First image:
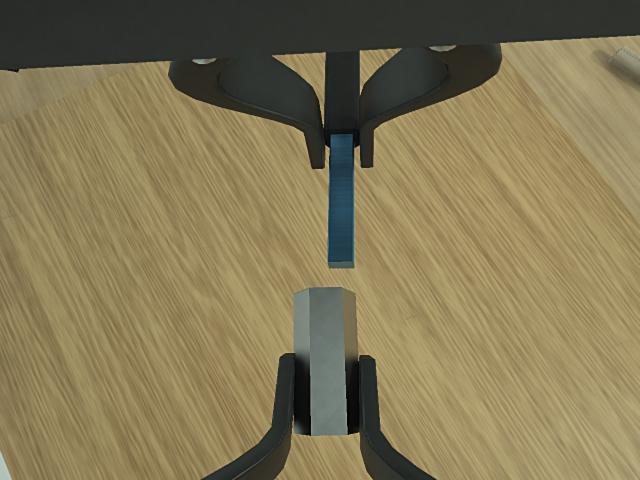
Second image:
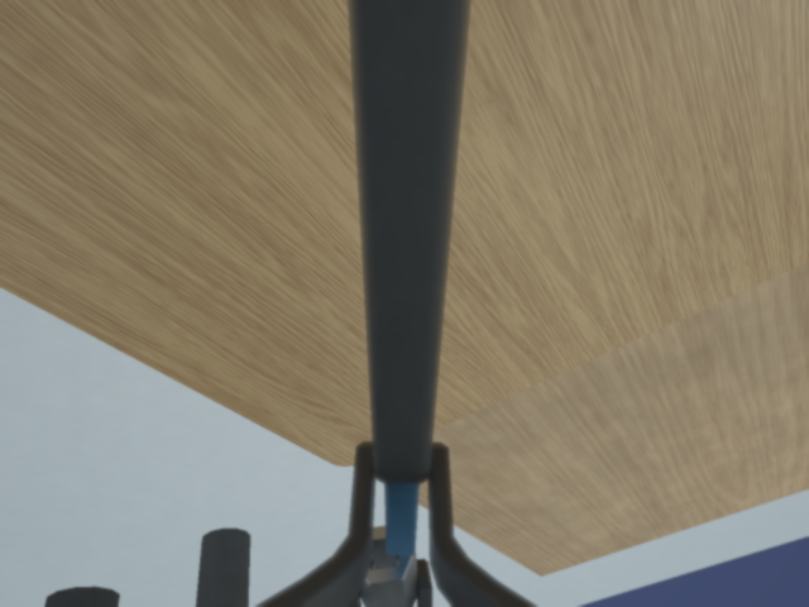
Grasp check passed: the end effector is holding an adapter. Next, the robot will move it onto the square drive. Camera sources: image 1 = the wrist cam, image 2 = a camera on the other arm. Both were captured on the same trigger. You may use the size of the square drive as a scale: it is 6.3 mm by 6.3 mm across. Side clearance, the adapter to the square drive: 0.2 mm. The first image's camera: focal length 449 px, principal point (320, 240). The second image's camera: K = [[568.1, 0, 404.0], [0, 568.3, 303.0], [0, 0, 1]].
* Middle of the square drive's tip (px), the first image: (341, 265)
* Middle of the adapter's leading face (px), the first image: (324, 292)
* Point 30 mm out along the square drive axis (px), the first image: (340, 395)
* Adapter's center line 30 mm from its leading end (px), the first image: (327, 428)
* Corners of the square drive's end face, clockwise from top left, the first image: (327, 261), (353, 261), (354, 268), (329, 268)
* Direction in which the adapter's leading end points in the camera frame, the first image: [-0.02, -0.95, 0.32]
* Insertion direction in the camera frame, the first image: [0.02, -0.95, 0.32]
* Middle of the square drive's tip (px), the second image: (400, 540)
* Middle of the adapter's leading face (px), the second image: (383, 553)
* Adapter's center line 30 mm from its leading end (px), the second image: (390, 597)
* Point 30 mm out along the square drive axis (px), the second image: (400, 588)
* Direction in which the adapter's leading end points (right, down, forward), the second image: [-0.03, -0.70, -0.71]
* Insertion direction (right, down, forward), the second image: [0.01, -0.70, -0.71]
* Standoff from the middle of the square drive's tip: 7 mm
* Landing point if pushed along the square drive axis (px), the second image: (382, 540)
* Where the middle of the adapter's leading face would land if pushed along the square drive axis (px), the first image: (325, 265)

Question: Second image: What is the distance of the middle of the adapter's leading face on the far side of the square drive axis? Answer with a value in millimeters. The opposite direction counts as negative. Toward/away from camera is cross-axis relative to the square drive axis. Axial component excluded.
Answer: 0

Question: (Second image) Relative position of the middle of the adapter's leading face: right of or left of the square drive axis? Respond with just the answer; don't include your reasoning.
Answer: Left

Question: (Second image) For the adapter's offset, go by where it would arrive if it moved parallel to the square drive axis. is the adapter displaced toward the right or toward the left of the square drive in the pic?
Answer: toward the left

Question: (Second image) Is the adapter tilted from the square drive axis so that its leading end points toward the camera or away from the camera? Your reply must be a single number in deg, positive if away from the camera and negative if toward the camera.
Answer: 0.0

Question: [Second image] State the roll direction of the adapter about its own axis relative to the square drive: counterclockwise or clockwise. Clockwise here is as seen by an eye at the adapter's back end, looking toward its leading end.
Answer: Clockwise

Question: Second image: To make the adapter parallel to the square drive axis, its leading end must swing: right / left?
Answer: Right
